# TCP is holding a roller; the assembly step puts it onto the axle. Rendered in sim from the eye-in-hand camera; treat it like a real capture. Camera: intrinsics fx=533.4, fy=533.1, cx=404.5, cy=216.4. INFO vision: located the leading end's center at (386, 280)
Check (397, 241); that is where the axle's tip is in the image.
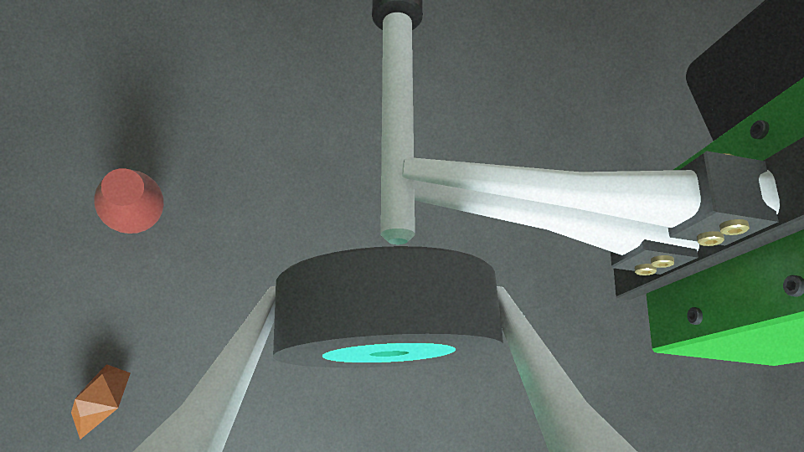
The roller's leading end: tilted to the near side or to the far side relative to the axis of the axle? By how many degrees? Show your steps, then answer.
If it were straight, the roller would be seen about 75° from end-on
It's seen about 75° from end-on
Its back end leans 75 - 75 = 0°
So: 0 deg
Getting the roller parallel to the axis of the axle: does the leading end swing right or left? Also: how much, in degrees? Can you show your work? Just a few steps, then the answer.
Leading end at (386, 280)
10 mm back along its center line: (388, 323)
If it were straight, that would be at (386, 323)
The difference has a component of 2.0 px right
At about 4.44 px/mm, that's 2.0 / 4.44 = 0.5 mm
Its back end leans asin(0.5 / 10) = 3° that way, so its leading end points left
So: 3 deg right
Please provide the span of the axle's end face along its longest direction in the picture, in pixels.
19
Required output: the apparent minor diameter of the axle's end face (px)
6
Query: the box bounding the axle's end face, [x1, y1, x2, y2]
[388, 238, 407, 244]
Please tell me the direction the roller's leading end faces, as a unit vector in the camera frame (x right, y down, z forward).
[-0.05, -0.93, 0.37]
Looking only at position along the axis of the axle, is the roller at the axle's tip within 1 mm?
no
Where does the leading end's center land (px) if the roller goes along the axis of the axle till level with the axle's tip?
(386, 240)
